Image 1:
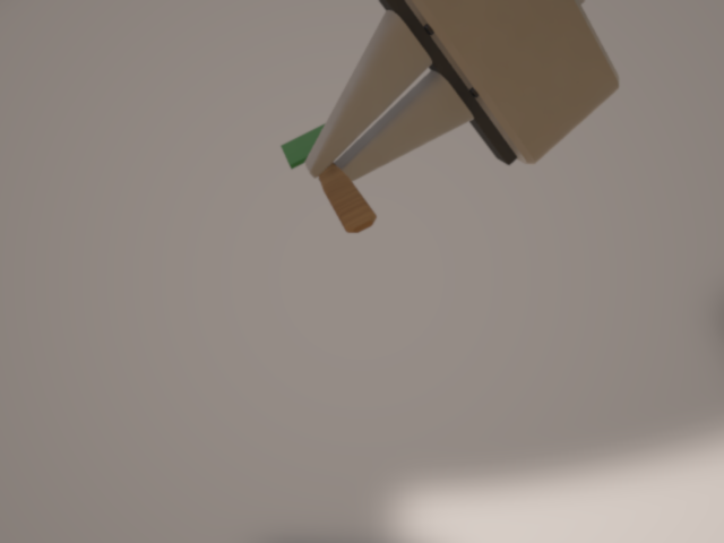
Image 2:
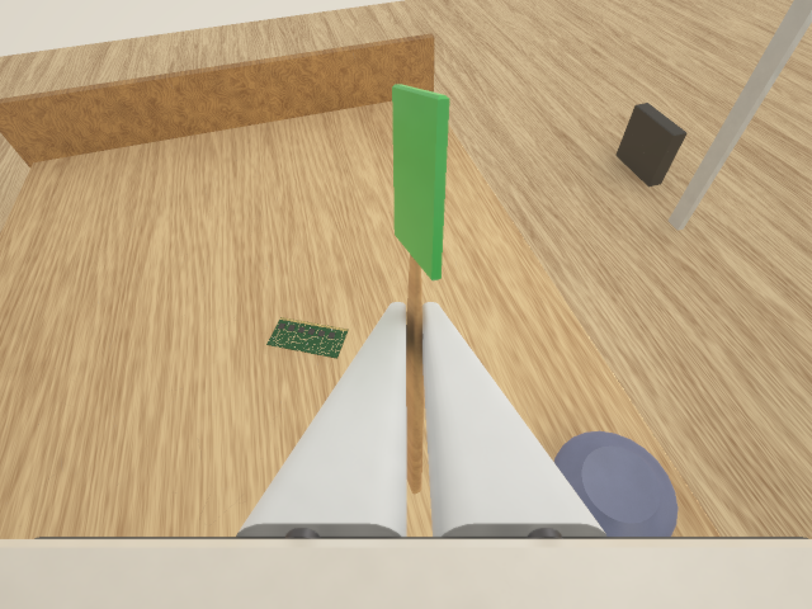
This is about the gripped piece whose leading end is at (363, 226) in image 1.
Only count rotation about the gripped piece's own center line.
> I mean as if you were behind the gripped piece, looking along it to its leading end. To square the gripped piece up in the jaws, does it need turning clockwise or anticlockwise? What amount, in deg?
clockwise, 18°
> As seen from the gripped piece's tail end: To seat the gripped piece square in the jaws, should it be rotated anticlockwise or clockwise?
clockwise
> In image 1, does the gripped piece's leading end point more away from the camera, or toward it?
toward
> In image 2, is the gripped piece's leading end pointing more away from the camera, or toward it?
away
